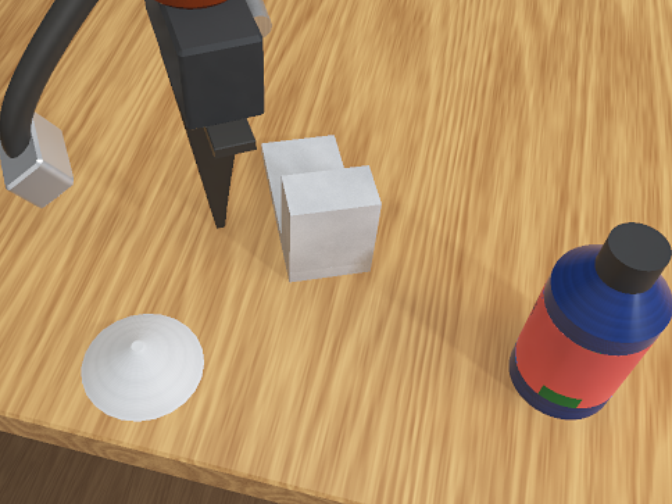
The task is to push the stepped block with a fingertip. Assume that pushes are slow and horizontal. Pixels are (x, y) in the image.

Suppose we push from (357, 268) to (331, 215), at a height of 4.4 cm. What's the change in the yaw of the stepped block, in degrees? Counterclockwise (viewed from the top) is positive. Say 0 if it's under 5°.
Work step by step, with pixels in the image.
In the image, it goes mostly up.
The center of mass is at (321, 213). Projected to the push's height, it's at (323, 192).
The push's line passes through the center of mass.
Pushing up, through the center of mass, slides it with almost no turn.
Answer: 0
